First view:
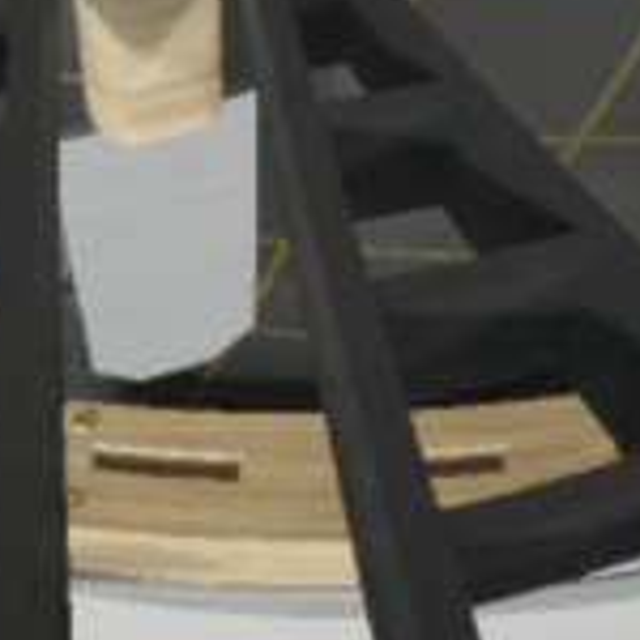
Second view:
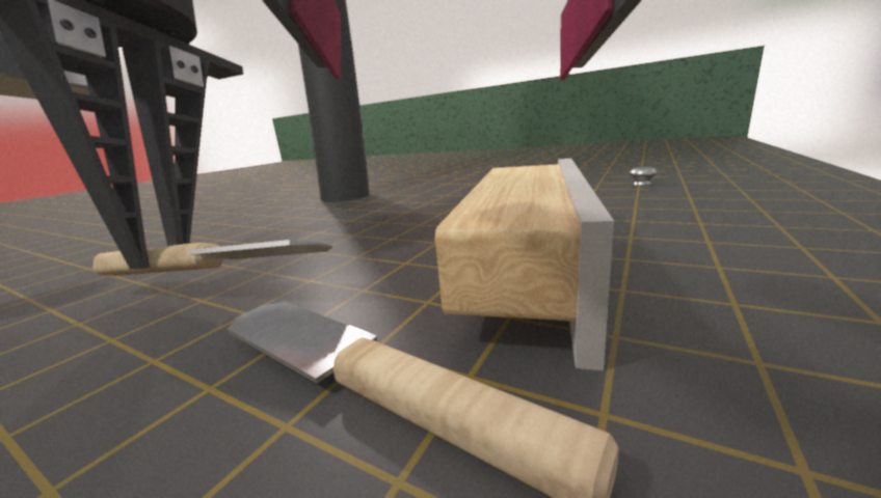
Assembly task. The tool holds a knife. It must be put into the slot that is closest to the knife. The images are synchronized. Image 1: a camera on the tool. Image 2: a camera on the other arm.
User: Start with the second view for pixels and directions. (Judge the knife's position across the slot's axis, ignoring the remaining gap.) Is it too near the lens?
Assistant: No
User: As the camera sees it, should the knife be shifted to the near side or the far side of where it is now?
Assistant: the near side
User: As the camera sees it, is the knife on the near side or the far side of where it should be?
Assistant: the far side
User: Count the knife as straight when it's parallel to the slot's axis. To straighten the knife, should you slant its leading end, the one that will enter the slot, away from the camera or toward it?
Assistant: away
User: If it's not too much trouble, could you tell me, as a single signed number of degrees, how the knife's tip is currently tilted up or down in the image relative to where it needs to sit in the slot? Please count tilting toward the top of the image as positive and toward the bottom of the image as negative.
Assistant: +4°
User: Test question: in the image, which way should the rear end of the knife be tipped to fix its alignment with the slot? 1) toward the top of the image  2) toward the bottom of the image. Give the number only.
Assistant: 1
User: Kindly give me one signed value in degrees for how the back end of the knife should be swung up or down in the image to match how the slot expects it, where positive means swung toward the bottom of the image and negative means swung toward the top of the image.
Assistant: -4°
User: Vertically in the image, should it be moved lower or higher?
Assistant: Lower
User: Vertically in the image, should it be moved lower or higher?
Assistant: Lower
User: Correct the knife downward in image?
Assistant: Yes
